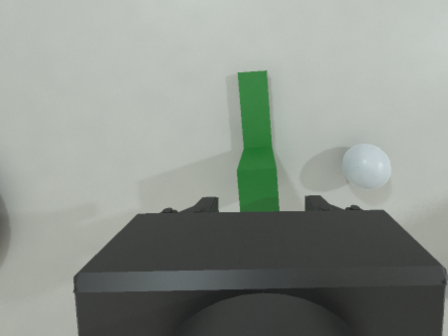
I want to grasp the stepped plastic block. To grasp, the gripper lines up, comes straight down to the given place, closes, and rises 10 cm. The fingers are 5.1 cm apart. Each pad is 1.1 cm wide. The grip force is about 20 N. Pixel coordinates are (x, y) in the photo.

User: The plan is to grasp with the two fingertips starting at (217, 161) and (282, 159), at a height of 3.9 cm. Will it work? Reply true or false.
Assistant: true
